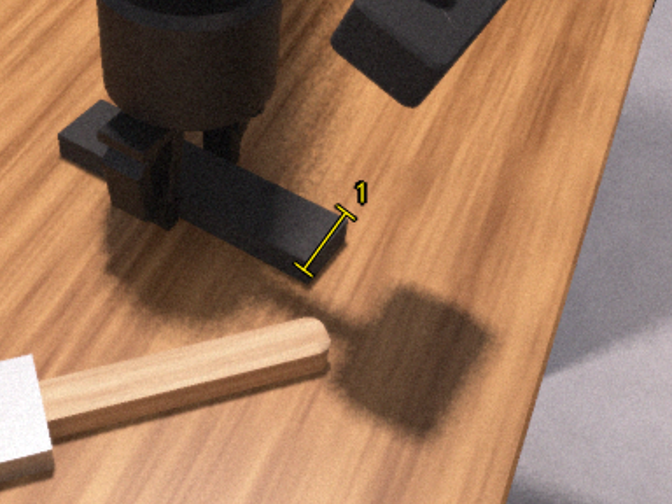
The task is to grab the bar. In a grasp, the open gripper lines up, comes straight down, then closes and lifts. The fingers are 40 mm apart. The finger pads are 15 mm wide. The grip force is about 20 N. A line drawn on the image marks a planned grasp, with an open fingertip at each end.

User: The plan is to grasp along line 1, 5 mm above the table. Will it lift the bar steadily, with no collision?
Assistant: No.
